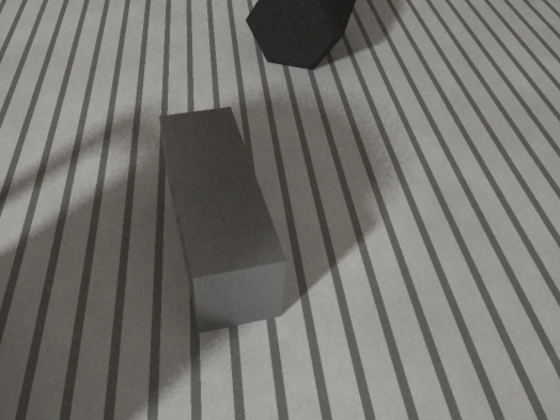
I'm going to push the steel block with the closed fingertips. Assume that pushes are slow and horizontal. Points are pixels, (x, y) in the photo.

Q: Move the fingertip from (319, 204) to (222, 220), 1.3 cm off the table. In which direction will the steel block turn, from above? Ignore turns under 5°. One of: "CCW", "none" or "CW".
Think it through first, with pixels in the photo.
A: In the photo, it goes mostly left.
The center of mass is at (216, 209).
The push's line passes below the center of mass.
Pushing left, below the center of mass, turns it clockwise.
Answer: CW
